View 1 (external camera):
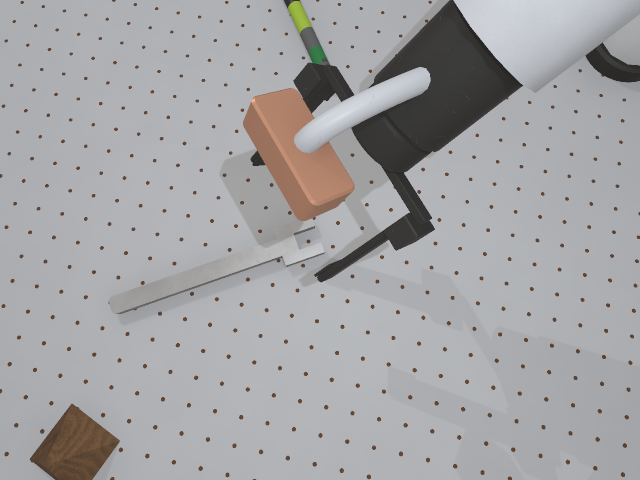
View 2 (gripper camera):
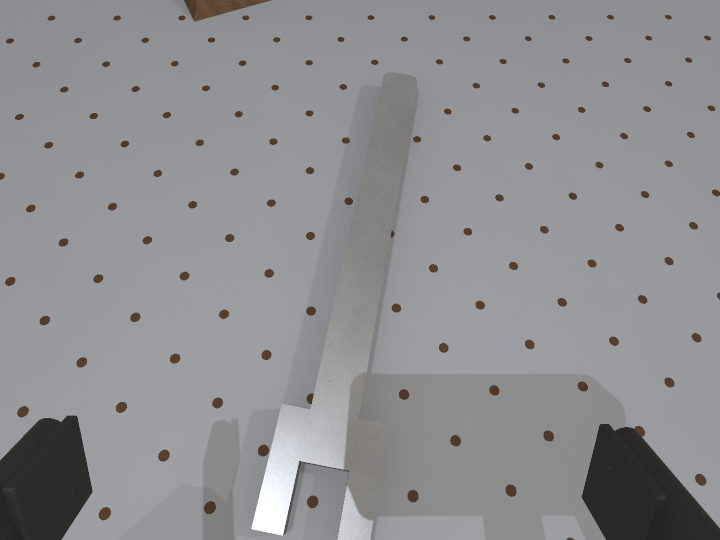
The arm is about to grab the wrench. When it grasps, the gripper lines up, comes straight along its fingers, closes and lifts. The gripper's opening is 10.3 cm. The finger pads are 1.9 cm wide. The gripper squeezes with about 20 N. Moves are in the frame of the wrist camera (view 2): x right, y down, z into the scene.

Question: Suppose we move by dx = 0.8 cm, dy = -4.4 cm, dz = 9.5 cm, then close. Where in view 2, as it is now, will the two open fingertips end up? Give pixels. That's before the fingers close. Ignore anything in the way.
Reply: (241, 253) and (496, 260)

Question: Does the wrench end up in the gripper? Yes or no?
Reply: Yes
